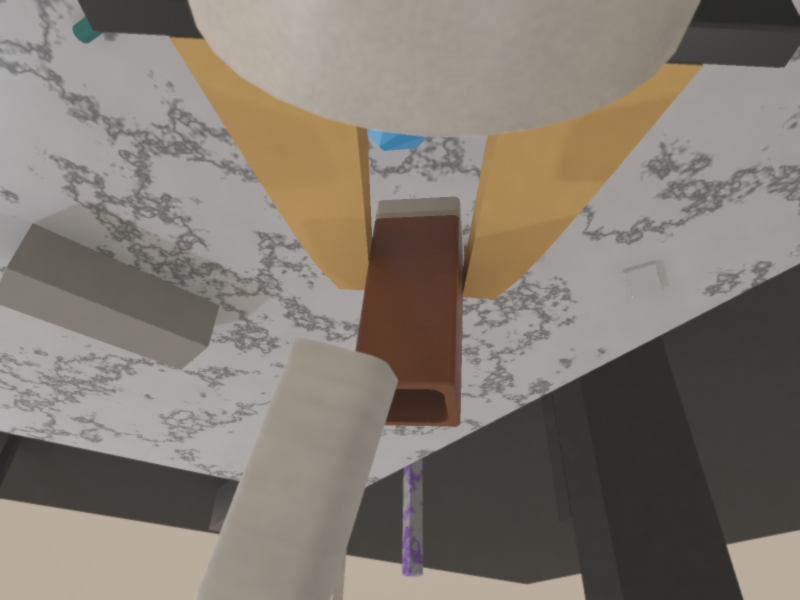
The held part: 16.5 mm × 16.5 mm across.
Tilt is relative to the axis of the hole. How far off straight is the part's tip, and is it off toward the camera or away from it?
16°, toward the camera
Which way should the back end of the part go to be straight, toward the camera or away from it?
Toward the camera, by 16°.
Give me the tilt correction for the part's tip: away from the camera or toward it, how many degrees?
Away from the camera, 16°
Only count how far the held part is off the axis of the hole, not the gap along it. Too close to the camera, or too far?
Too close.
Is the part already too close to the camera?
Yes
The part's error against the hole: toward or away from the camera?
Toward
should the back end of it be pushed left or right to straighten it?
right
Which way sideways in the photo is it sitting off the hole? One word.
left
